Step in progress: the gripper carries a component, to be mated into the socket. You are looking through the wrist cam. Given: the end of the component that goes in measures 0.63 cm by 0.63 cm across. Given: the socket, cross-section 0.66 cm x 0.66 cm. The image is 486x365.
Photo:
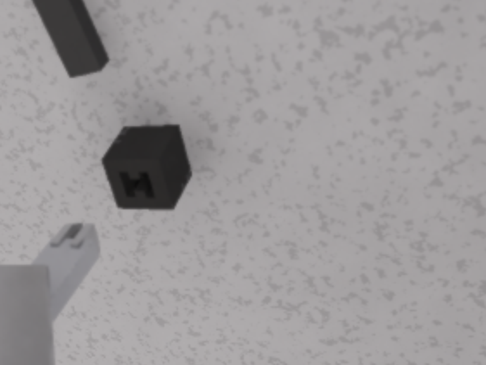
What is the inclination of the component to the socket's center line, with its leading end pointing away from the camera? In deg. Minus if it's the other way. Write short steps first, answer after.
Leading end at x=88, y=230
10 mm back along its center line: x=65, y=260
If it were straight, that would be at x=66, y=264
The difference has a component of 2.3 px nearer to the camera
At about 3.2 px/mm, that's 2.3 / 3.2 = 0.7 mm
Its rear end leans asin(0.7 / 10) = 4° that way, so its leading end points further from the camera
So: +4

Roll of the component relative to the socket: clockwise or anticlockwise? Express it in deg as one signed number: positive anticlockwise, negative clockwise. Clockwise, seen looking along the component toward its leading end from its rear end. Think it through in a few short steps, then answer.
Across its leading end, its midline runs from x=80, y=230 to x=96, y=230
Matched to the socket, that would run from x=80, y=230 to x=96, y=230
So it's rolled about 0°
So: 0

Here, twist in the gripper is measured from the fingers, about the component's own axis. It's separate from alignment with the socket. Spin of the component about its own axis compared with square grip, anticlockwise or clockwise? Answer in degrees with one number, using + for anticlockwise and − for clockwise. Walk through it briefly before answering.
Across its leading end, its midline runs from x=80, y=230 to x=96, y=230
Square in the fingers, that would run from x=79, y=227 to x=96, y=233
So it's rolled about 22° anticlockwise
So: +22

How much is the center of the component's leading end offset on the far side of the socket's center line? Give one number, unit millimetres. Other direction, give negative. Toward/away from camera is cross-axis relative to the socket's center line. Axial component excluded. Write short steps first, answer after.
Leading end at x=88, y=230, socket at x=137, y=185
Gap along the axis ≈ 15.7 mm
Pushed straight in, it lands at x=118, y=183
Its miss has a component of 8.0 px further from the camera
Scale that way ≈ 3.38 px/mm
Offset = 8.0 / 3.38 = 2.4 mm
So: +2.4
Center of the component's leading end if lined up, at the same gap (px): x=108, y=233
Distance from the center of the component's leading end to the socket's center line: 4.3 mm
